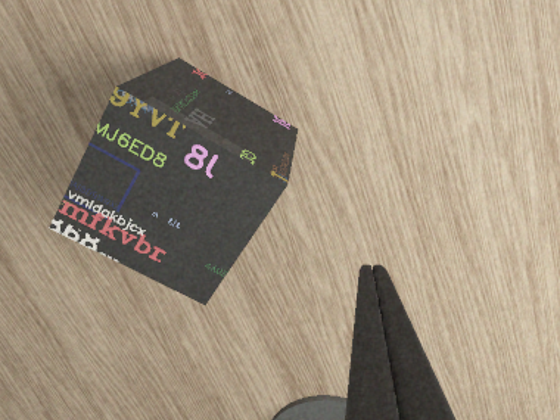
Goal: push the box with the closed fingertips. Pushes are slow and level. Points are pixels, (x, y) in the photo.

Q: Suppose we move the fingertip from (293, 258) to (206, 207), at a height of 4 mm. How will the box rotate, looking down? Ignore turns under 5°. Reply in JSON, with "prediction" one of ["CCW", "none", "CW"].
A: {"prediction": "CW"}
